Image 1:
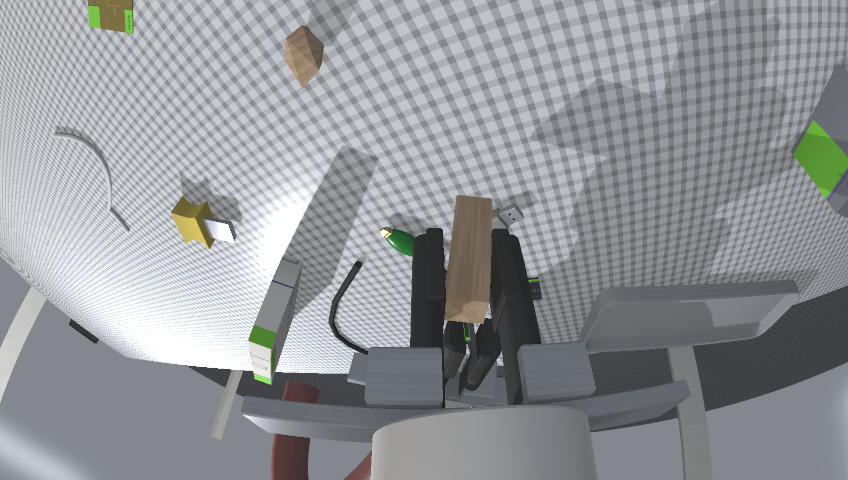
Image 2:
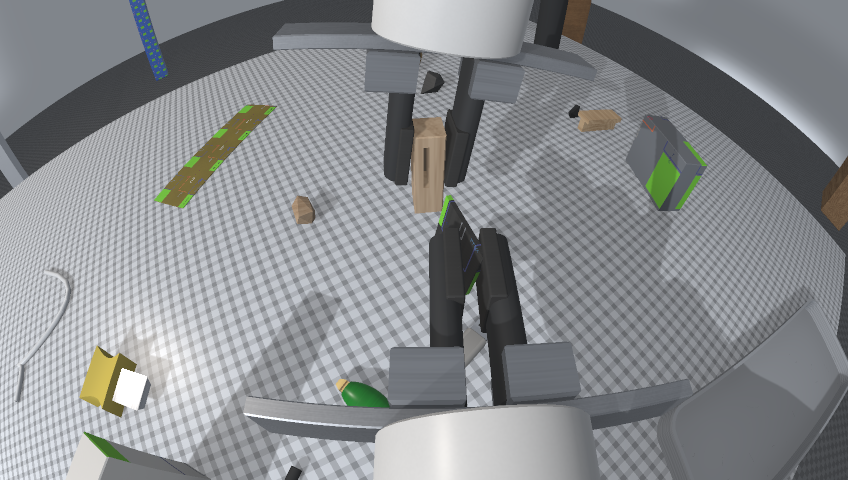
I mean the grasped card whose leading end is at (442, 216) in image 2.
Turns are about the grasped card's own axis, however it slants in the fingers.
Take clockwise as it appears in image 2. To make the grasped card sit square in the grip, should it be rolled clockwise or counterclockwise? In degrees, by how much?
11° counterclockwise
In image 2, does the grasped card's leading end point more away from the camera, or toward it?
away
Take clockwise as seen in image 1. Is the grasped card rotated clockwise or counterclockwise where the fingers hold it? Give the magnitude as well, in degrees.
11° counterclockwise
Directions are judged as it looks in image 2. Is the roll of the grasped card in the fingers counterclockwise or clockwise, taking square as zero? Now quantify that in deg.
11° clockwise
